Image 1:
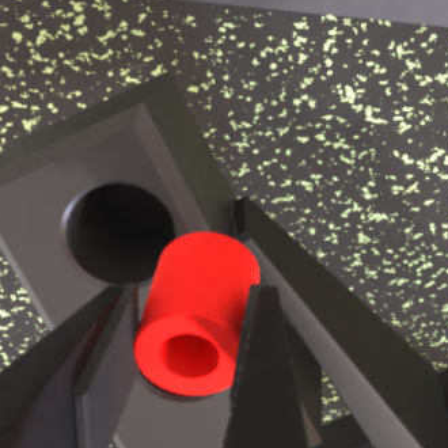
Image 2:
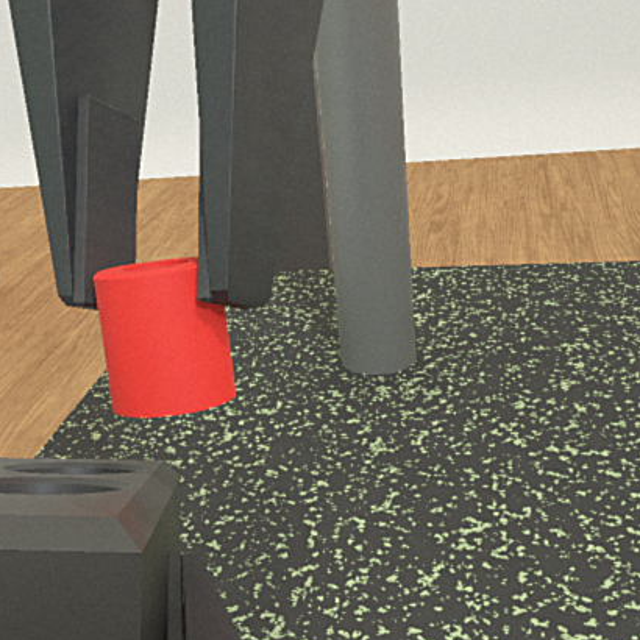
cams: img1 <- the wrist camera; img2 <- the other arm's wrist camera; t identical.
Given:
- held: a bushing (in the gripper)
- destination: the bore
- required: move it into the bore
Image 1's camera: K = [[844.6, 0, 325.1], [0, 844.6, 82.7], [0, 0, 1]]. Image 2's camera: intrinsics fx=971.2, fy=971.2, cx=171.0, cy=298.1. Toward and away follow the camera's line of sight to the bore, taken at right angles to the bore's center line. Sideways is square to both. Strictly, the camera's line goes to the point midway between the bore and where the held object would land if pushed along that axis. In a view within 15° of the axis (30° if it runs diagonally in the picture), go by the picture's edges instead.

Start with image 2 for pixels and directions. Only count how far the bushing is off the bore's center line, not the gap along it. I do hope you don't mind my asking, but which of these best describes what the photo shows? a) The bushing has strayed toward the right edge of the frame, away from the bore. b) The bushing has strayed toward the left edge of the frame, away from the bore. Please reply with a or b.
a
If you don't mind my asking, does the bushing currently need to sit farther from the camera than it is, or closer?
farther
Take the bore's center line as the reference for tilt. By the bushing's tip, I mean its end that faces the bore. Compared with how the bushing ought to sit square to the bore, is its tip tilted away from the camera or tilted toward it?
Away from the camera
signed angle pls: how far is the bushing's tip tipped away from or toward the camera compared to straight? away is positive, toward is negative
+11.6°
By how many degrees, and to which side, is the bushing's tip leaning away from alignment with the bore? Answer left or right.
9.0 degrees, right
